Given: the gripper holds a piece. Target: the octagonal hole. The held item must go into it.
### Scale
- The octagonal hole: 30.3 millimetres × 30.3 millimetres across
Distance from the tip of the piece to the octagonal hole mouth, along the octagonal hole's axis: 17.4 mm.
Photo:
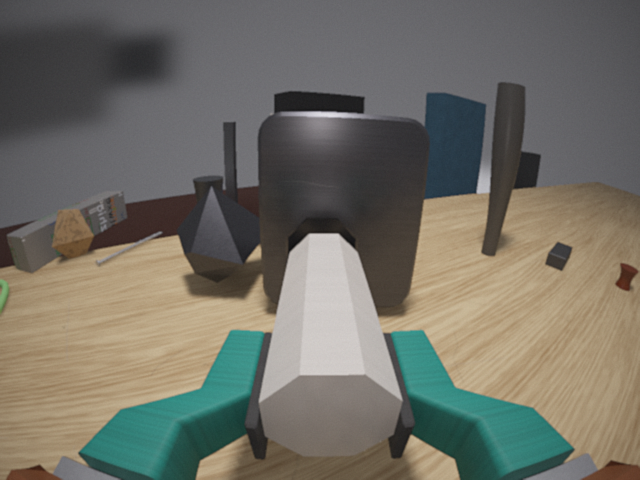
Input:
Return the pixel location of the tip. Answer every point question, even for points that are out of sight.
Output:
(323, 265)
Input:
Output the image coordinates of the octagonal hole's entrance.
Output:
(321, 252)
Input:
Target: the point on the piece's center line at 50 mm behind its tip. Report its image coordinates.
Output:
(327, 344)
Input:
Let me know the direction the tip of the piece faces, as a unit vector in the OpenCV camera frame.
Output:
[-0.01, -0.33, 0.94]
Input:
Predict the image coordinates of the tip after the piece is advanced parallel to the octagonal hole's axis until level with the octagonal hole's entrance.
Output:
(323, 248)
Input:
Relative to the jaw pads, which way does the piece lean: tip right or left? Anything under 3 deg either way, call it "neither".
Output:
neither
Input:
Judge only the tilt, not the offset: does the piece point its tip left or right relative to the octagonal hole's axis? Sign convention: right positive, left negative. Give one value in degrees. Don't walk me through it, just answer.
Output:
0
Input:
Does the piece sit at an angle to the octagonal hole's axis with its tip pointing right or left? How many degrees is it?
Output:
0 deg
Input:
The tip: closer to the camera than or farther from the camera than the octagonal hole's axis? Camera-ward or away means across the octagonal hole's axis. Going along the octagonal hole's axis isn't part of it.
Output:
closer
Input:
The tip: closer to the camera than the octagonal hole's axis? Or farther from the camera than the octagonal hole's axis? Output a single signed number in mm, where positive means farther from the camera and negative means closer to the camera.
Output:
-1.9
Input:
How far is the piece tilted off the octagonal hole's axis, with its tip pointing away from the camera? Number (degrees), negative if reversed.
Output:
+3
